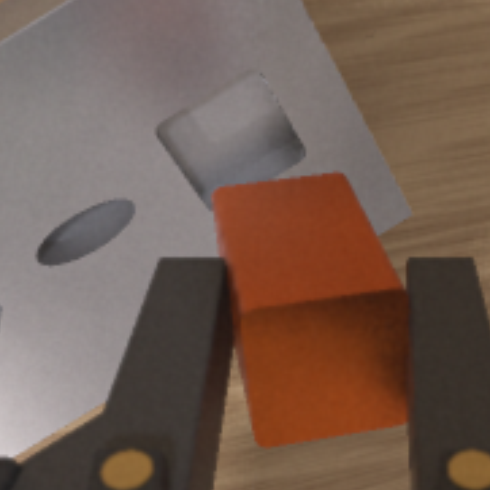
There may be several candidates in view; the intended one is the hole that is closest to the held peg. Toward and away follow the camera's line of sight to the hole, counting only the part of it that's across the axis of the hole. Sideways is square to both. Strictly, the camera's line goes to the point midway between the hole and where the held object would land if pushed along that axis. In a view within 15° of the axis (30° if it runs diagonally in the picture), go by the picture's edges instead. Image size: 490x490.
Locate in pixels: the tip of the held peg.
[285, 241]
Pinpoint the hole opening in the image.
[233, 142]
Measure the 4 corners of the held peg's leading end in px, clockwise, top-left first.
[210, 188], [347, 170], [354, 290], [225, 309]
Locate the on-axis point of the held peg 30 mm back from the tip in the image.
[324, 352]
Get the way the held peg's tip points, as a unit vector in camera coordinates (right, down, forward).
[-0.22, -0.50, 0.84]
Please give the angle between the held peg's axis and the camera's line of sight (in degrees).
27°
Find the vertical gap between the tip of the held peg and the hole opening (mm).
31 mm
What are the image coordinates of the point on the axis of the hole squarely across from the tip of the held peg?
[285, 241]
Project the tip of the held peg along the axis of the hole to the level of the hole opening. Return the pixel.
[232, 143]
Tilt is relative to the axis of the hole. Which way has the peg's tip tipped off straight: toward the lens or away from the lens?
Away from the lens, by 8°.
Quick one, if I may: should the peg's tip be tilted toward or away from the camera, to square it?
Toward
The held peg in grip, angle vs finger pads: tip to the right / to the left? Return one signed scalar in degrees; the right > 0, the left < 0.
-13
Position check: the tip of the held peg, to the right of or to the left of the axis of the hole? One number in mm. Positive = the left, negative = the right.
0
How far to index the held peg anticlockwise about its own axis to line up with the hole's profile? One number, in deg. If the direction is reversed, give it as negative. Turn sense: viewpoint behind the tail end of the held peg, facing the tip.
24
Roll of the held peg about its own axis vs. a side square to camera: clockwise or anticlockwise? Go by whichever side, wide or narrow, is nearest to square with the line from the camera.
clockwise
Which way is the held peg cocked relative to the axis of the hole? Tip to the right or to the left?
right
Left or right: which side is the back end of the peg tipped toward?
Left
